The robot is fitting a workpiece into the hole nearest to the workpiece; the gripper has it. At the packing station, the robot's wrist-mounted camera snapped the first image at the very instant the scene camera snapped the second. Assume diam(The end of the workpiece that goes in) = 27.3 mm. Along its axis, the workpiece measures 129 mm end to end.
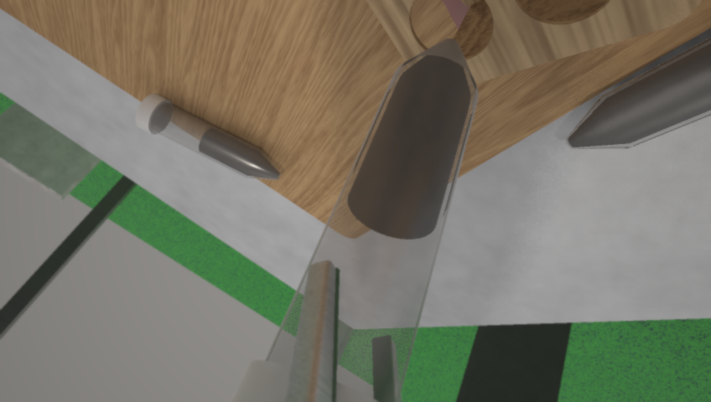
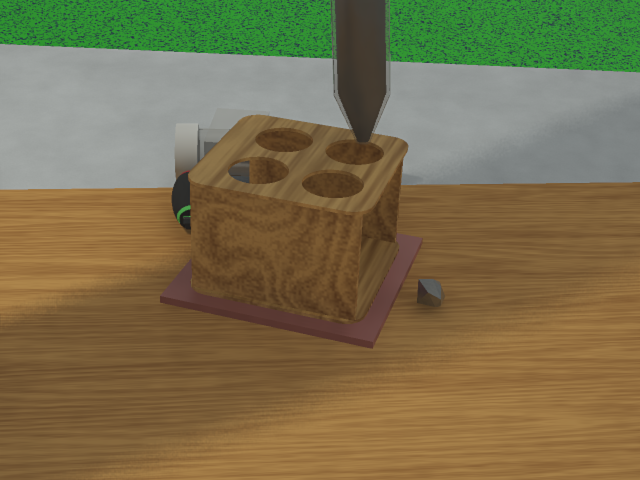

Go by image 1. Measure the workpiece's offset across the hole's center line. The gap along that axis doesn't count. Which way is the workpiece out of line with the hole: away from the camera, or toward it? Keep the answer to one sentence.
It is out of line away from the camera.
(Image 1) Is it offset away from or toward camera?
Away
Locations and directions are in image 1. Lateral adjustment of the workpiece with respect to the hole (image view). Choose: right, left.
Left
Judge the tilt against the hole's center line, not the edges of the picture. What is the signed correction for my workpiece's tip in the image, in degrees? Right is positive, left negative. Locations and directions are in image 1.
5°
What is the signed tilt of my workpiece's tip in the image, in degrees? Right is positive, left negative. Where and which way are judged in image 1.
-5°
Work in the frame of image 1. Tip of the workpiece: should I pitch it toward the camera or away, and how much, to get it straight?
Toward, 3°
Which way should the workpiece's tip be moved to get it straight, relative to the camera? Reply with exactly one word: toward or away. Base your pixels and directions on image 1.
toward
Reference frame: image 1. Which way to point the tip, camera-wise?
Toward the camera.
